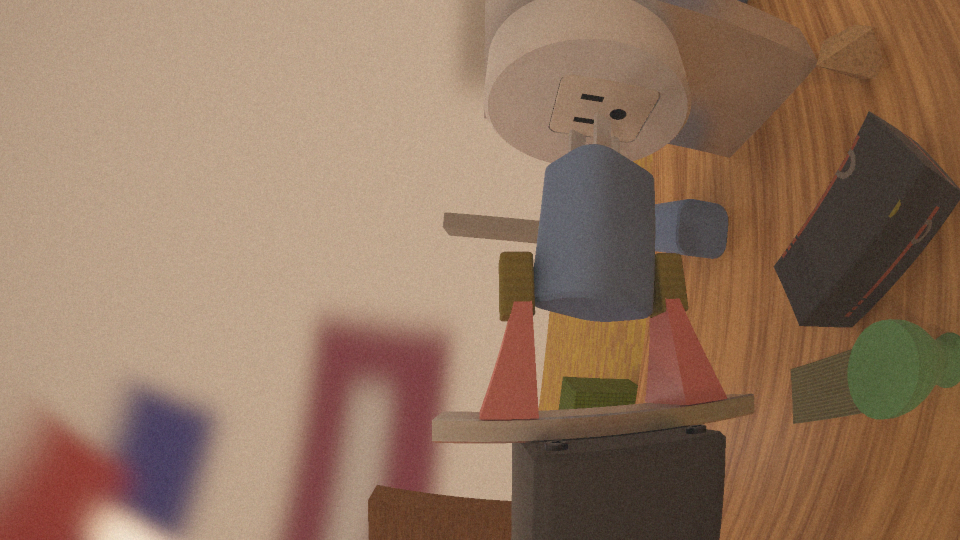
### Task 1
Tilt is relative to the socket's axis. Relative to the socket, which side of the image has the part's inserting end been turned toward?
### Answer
Right
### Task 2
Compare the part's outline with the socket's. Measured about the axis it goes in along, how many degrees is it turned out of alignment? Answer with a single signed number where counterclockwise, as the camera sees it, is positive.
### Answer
-28 degrees
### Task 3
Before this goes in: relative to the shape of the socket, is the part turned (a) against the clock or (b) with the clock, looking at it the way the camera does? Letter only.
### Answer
b
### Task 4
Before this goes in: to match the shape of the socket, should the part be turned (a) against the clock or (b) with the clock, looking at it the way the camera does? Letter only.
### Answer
a
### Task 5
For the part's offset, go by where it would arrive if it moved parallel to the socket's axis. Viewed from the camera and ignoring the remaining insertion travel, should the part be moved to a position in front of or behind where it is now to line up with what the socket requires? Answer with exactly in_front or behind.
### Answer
in_front
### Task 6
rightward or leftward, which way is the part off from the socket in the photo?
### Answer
leftward
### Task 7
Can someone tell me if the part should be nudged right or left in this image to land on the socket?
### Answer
It should be nudged right.
